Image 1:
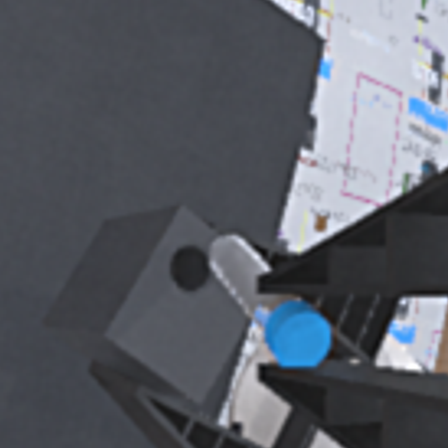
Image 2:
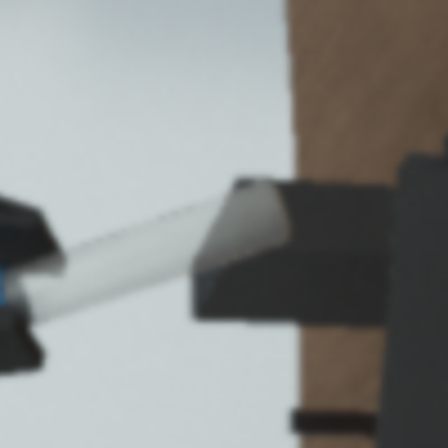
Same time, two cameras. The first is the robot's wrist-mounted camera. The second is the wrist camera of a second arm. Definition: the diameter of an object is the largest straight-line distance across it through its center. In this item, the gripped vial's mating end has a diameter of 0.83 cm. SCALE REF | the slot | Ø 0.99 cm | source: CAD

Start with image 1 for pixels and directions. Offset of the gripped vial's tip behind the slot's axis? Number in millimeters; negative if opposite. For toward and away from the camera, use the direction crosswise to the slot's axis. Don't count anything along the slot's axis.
0

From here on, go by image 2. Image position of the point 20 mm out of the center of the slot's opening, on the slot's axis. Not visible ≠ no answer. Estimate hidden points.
(244, 225)

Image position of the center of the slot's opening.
(400, 237)

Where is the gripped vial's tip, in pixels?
(280, 208)

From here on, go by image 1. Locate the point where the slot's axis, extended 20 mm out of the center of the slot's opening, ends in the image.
(236, 266)

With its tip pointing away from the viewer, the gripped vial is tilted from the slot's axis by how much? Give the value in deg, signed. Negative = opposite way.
12

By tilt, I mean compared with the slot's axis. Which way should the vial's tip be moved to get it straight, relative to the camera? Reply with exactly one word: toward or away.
toward

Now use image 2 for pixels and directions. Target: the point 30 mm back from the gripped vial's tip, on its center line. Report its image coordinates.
(69, 282)

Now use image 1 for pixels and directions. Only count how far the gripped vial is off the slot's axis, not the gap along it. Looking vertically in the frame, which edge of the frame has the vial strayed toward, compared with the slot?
The top edge

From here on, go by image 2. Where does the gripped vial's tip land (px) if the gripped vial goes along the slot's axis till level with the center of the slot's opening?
(401, 218)

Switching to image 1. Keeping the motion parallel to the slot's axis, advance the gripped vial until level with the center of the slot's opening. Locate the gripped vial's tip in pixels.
(193, 256)

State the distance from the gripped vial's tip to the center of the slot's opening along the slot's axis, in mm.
16 mm

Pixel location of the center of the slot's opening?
(192, 268)

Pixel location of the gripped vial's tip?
(227, 254)
